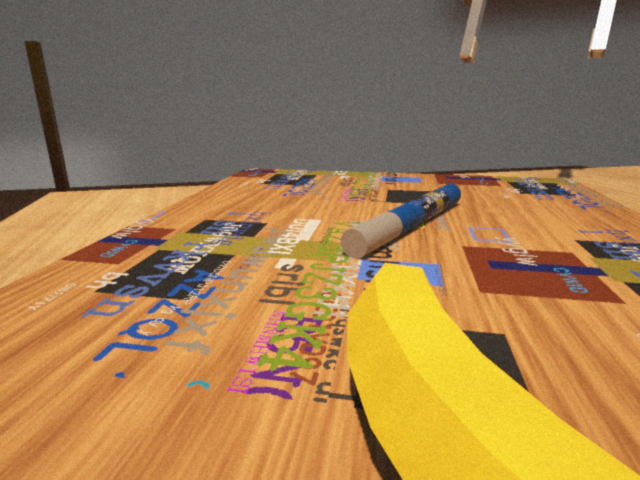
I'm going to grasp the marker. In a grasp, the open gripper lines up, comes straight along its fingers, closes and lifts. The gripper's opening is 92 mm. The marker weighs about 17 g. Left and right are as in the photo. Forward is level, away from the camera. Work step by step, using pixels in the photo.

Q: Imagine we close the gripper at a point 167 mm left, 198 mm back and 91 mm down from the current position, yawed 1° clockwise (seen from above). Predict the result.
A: Open fingertips: (275, 211) and (436, 243)
Their height above the table: 20 mm
Way in: clear.
Between the pads: nothing. They close 2 mm to the side of it.
Answer: The fingers miss it, and close on air.
